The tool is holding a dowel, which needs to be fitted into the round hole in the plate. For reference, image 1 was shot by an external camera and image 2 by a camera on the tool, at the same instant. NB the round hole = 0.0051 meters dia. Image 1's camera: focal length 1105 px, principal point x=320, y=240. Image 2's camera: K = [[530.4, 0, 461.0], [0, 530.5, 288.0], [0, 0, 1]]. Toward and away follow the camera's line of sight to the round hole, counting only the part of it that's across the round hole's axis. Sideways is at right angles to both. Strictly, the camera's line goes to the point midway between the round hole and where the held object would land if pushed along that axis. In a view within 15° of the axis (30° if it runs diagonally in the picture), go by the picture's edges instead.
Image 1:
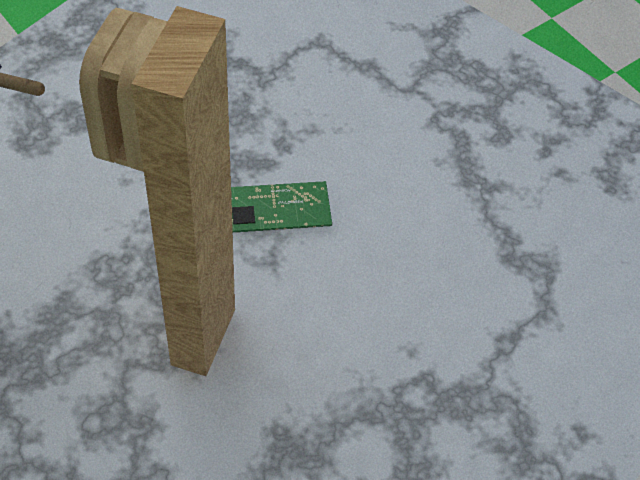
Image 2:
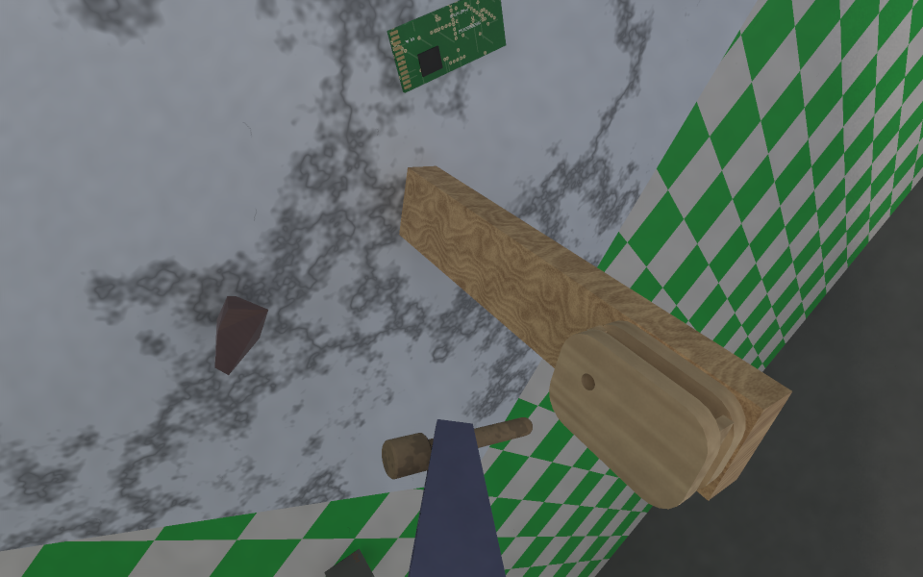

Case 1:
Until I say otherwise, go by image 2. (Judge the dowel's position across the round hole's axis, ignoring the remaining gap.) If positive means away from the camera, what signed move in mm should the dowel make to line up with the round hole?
-2.5 mm
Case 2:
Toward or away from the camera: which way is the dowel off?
Away from the camera
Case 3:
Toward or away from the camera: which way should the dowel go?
Toward the camera
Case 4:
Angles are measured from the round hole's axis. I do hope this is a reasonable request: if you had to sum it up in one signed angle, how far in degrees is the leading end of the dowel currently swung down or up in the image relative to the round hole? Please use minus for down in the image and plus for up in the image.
-8°
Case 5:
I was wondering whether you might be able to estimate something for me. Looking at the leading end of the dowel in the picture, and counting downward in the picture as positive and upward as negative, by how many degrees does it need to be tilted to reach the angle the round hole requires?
-8°
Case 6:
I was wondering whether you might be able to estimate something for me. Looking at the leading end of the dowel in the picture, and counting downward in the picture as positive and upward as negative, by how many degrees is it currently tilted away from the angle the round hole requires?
+8°
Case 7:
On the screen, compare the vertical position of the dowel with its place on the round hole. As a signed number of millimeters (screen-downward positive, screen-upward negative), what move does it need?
-4.6 mm
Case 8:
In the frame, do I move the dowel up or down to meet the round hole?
up
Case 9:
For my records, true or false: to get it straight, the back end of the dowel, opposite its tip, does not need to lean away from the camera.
True
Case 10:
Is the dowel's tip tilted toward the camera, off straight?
Yes.
